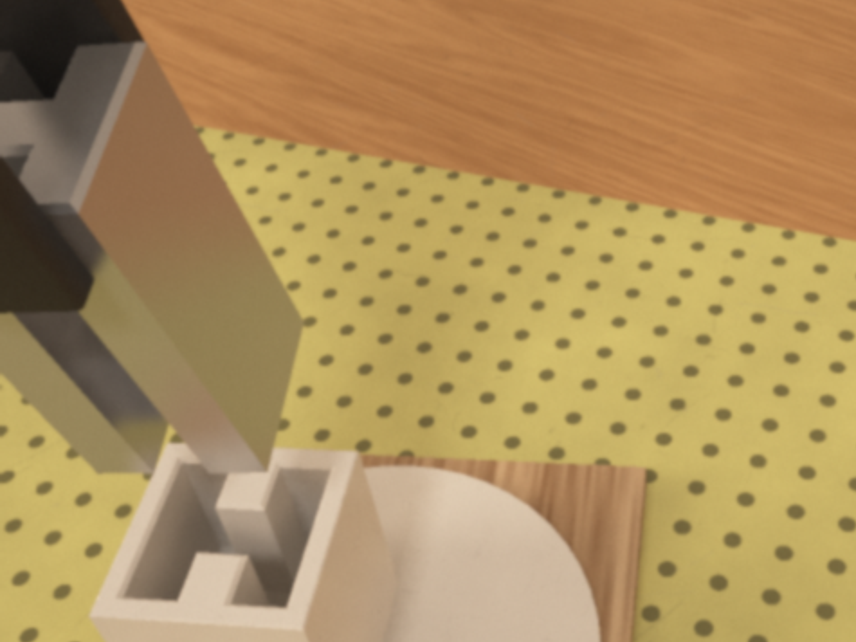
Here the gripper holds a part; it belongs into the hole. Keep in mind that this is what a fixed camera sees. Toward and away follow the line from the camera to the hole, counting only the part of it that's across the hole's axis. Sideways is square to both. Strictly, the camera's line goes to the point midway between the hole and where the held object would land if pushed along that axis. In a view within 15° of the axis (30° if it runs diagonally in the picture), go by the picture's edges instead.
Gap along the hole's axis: 32 mm
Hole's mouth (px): (230, 528)
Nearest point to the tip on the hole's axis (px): (188, 436)
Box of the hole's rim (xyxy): [121, 461, 330, 604]
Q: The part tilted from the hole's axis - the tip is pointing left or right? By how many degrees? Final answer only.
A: Right, 8°
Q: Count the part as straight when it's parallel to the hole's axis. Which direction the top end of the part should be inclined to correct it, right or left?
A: It should be inclined to the right.
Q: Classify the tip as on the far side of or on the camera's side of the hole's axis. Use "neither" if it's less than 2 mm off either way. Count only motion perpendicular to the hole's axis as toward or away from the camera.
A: Far side
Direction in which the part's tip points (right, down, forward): [0.14, 0.59, 0.80]
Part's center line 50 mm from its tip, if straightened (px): (129, 216)
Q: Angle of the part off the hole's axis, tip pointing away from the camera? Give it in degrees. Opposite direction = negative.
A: +7
